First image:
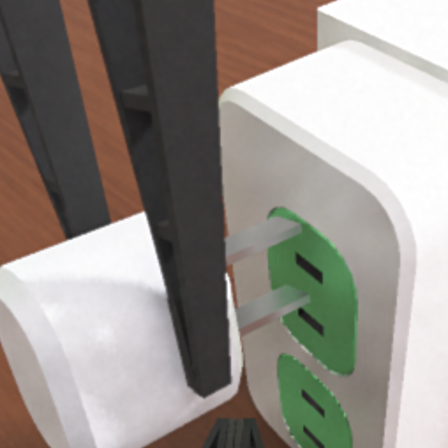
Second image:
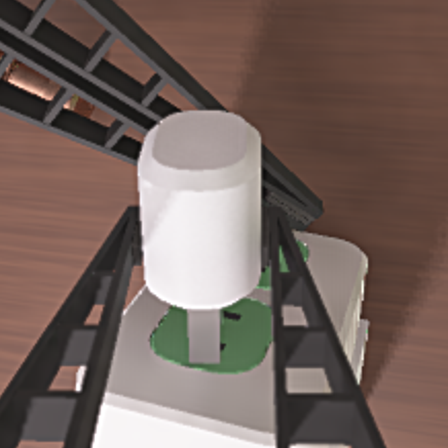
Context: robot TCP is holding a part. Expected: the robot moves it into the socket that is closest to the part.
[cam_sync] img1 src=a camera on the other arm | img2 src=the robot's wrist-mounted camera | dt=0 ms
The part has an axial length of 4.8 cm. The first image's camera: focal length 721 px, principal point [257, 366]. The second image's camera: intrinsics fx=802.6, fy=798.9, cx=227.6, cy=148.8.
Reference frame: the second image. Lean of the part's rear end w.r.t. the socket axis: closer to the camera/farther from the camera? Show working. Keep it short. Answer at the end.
Tip at [206, 342]
30 mm back along its center line: [203, 222]
If it were straight, that would be at [216, 215]
The difference has a component of 6.2 px closer to the camera
At about 2.18 px/mm, that's 6.2 / 2.18 = 2.8 mm
Its rear end leans asin(2.8 / 30) = 5° that way, so its tip points farther from the camera
Answer: Closer

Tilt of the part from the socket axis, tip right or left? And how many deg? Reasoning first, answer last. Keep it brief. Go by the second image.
Tip at [206, 342]
30 mm back along its center line: [203, 222]
If it were straight, that would be at [216, 215]
The difference has a component of 12.3 px left
At about 5.04 px/mm, that's 12.3 / 5.04 = 2.4 mm
Its rear end leans asin(2.4 / 30) = 5° that way, so its tip points right
Answer: 5 degrees right

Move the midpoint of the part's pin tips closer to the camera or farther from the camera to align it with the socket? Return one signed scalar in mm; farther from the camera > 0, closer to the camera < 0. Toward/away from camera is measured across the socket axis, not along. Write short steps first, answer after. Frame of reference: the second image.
The second image: tip at [206, 342], socket at [216, 328]
The first image: tip at [295, 258], socket at [309, 295]
Let g be the gap along the axis, d the offset away from the second image's camera, and s the offset to the right in the second image
s ≈ -1.9 mm
In the second image it looks -3.0 mm out along the axis: 0.84 g + 0.55 d = -3.0
In the first image it looks -6.6 mm across the axis (down is positive): 0.83 d - 0.56 s = -6.6
Solving: g = 2.5 mm, d = -9.2 mm
Answer: 9.2

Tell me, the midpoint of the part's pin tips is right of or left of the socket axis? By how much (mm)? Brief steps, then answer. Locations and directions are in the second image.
Tip at [206, 342], socket at [216, 328]
Gap along the axis ≈ 2.5 mm
Pushed straight in, it lands at [206, 351]
Its miss has a component of 8.6 px left
Scale that way ≈ 4.55 px/mm
Offset = 8.6 / 4.55 = 1.9 mm
Answer: 1.9 mm left

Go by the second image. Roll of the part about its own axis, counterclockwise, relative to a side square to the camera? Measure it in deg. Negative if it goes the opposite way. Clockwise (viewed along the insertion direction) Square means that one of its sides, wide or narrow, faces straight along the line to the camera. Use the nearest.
-4

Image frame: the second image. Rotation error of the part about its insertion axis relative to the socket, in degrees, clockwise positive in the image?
-15

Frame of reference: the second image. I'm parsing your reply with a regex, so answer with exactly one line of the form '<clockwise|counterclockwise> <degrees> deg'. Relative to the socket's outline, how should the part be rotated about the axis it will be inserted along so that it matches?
clockwise 15 deg
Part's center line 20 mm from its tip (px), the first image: [198, 304]
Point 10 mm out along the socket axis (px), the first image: [264, 320]
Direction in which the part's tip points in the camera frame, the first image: [0.78, -0.42, 0.46]
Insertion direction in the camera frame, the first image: [0.81, -0.47, 0.34]
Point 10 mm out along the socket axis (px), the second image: [219, 290]
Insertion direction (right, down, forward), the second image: [-0.07, 0.93, 0.35]
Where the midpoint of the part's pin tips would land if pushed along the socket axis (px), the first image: [306, 252]
